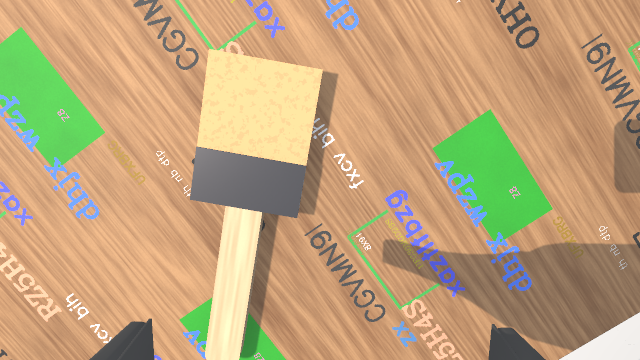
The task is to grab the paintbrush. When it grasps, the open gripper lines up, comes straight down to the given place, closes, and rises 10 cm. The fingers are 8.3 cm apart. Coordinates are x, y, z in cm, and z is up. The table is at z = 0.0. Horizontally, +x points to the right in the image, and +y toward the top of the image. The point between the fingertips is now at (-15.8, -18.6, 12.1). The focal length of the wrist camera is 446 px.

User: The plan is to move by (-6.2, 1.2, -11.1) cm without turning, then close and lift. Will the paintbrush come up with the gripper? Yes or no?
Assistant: No

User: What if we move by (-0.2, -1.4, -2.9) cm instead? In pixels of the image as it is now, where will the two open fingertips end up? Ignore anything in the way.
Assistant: (186, 329) and (448, 333)

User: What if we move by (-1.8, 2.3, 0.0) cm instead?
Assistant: (71, 253) and (420, 258)

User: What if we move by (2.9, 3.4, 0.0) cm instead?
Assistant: (266, 206) and (625, 211)

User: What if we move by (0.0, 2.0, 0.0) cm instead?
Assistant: (147, 262) and (495, 267)

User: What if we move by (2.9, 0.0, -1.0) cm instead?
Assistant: (275, 320) and (584, 325)

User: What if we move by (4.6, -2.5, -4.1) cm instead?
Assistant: (333, 341) and (573, 345)
